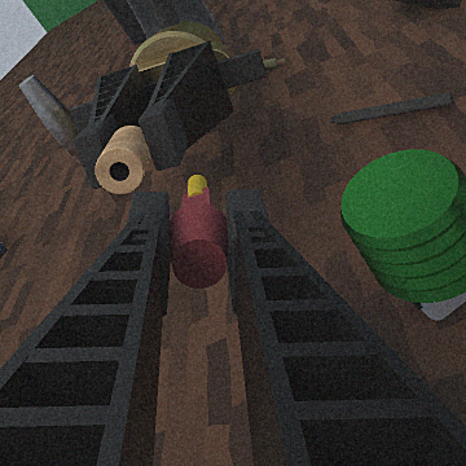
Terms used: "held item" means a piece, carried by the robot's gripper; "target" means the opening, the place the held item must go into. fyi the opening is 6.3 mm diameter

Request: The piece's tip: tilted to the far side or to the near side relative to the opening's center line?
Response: Near side

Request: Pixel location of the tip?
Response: [197, 182]

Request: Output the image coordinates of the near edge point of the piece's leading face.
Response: [199, 174]

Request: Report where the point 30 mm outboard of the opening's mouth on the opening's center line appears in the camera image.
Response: [97, 217]

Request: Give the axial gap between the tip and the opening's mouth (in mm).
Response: 0.5 mm

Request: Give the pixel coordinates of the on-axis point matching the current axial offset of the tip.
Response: [119, 172]

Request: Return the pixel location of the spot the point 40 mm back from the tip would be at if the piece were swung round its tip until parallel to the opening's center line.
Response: [193, 254]

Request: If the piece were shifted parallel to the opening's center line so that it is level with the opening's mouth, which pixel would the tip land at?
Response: [197, 182]

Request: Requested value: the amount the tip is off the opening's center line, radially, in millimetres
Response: 25.7 mm
